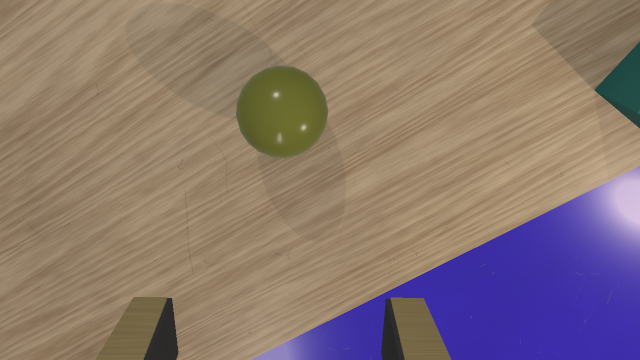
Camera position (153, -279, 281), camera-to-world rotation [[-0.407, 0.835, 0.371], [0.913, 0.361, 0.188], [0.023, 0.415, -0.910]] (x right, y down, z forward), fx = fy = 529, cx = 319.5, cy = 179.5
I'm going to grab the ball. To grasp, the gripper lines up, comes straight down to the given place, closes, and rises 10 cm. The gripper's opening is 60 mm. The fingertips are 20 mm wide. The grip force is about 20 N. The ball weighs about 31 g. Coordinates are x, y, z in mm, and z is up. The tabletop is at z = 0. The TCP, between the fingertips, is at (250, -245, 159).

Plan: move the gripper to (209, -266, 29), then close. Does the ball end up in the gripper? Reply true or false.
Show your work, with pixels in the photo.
Open fingertips: (220, 65) and (346, 67)
Their height above the table: 29 mm
Way in: clear.
The fingers overlap it by 12 mm from their tips.
They meet a corner or a slope.
That's too steep for friction to hold.
Answer: false

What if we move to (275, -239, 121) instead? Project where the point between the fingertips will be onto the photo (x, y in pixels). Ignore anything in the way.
(275, 313)
